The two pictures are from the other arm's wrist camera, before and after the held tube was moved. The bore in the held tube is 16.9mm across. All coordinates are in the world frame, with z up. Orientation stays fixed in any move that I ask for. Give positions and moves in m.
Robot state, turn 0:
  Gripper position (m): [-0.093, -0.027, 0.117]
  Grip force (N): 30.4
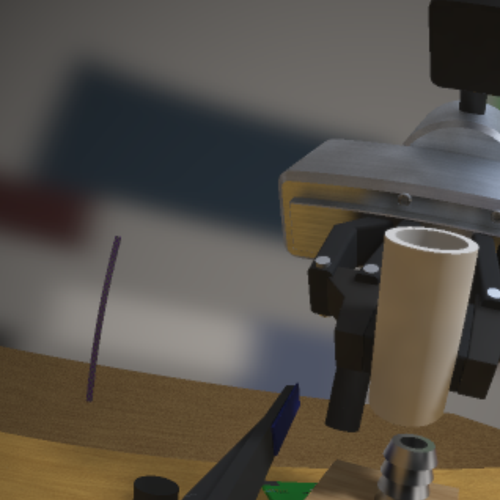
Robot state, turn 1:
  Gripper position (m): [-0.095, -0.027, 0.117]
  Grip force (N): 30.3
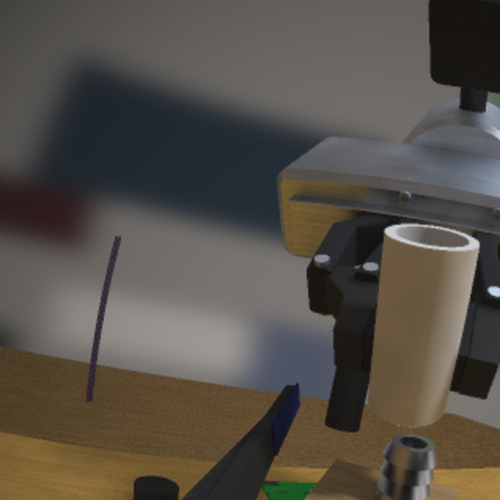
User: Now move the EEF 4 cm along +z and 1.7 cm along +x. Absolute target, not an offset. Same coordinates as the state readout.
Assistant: [-0.078, -0.027, 0.157]

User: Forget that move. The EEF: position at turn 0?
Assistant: [-0.093, -0.027, 0.117]
